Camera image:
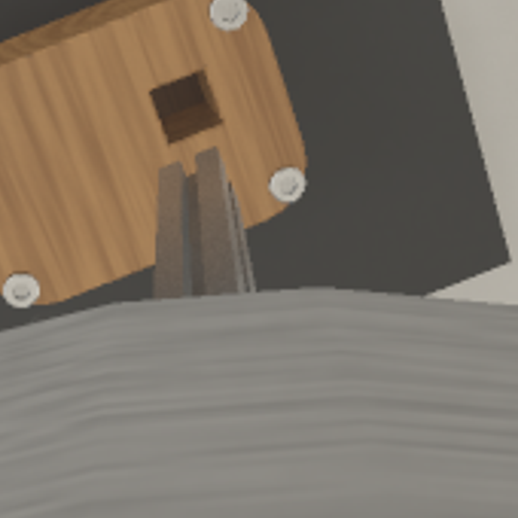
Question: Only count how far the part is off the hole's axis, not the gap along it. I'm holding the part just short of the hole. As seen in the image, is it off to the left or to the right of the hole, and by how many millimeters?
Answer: To the left, 2.3 mm
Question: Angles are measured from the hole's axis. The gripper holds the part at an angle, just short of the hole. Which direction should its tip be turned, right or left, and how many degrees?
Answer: Left, 8 degrees
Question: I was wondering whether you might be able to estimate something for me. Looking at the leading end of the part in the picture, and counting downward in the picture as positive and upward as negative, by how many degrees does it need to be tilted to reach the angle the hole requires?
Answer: -2°
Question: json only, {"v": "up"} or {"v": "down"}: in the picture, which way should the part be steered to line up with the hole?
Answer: {"v": "up"}
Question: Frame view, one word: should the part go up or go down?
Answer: up
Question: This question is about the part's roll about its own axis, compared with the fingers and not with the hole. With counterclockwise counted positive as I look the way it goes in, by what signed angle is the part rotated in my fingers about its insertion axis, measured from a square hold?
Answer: 22°
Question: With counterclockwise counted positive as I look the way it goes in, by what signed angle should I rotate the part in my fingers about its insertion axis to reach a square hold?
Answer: -22°
